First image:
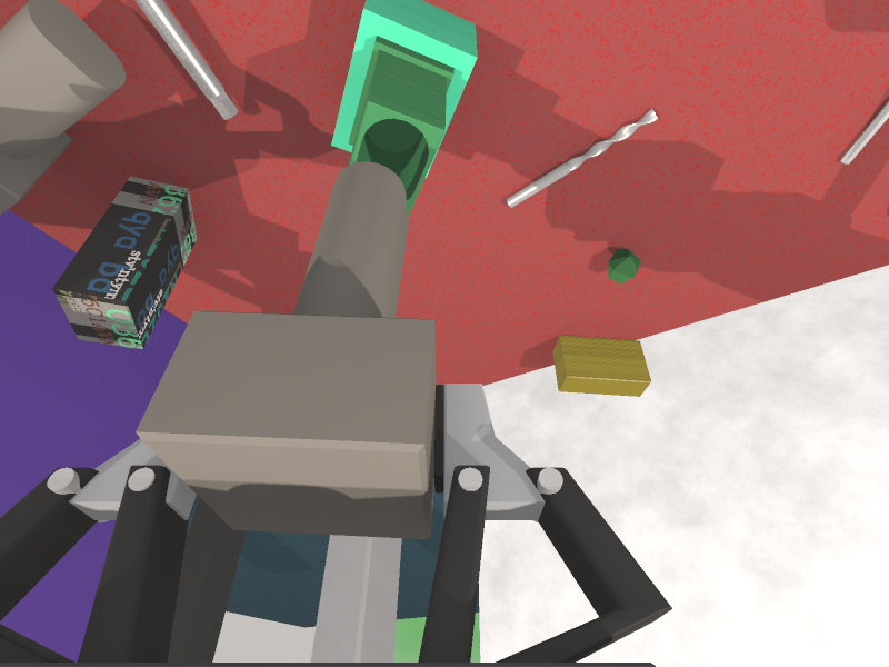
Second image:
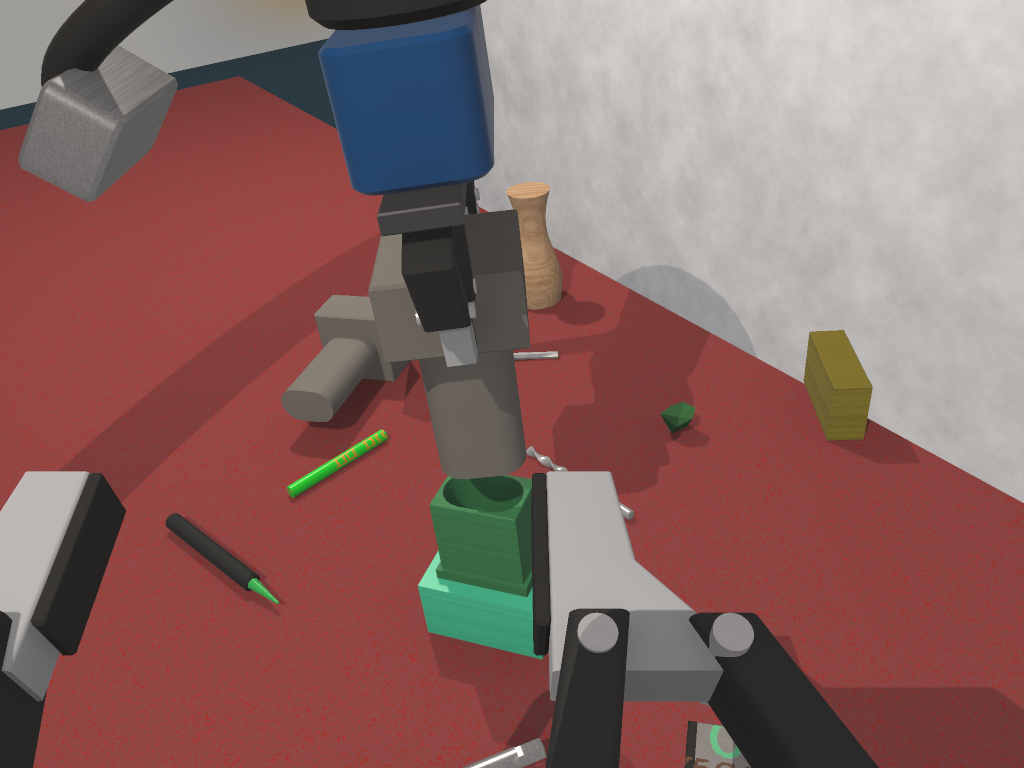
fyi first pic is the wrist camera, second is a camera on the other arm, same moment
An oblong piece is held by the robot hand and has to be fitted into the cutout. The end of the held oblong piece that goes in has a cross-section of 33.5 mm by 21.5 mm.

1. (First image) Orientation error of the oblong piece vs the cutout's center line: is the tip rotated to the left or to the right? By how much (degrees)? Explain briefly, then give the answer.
Tip at (372,209)
50 mm back along its center line: (344,335)
If it were straight, that would be at (351,336)
The difference has a component of 6.6 px to the left
At about 4.11 px/mm, that's 6.6 / 4.11 = 1.6 mm
Its tail end leans asin(1.6 / 50) = 2° that way, so its tip points to the right
Final answer: Right, 2 degrees
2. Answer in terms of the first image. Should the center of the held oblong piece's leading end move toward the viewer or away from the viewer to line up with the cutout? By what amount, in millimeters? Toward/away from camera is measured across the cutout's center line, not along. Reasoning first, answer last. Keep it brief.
The first image: tip at (372,209), cutout at (389,166)
The second image: tip at (483,458), cutout at (483,491)
Let g be the gap along the axis, d the offset away from the first image's camera, and s the offset to the right in the first image
s ≈ -3.2 mm
In the first image it looks 13.7 mm out along the axis: 0.56 g + 0.83 d + 0.01 s = 13.7
In the second image it looks 12.4 mm out along the axis: 0.76 g - 0.22 d + 0.62 s = 12.4
Solving: g = 19.8 mm, d = 3.2 mm
Final answer: Toward, 3.2 mm
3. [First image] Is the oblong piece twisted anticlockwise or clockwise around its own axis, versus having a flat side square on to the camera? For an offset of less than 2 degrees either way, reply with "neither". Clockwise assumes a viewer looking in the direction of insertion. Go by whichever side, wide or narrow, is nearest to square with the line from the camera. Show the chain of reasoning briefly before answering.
Across its tip, its midline runs from (338,208) to (407,210)
Square to the camera, that would run from (338,200) to (406,218)
So it's rolled about 16° anticlockwise
Final answer: Anticlockwise
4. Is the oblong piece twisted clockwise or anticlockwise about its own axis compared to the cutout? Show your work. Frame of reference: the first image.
Across its tip, its midline runs from (338,208) to (407,210)
Matched to the cutout, that would run from (338,198) to (405,221)
So it's rolled about 22° anticlockwise
Final answer: Anticlockwise
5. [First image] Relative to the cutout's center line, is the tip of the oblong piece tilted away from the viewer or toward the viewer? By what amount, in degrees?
0 degrees
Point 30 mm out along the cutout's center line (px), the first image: (381,224)
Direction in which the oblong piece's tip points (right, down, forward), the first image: [0.05, -0.78, 0.63]
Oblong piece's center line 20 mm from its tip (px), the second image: (476,418)
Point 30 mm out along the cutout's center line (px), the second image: (474,432)
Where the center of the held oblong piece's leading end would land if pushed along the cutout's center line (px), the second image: (489,497)
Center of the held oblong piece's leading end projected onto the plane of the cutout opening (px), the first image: (379,172)
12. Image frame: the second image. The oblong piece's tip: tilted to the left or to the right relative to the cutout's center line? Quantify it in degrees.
Right, 1 degree
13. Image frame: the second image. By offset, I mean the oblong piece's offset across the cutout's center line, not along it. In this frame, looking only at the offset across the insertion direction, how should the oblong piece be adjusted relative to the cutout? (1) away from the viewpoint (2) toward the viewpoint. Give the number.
1
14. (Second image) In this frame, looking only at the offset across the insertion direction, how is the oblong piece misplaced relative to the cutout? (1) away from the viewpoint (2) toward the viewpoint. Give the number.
2
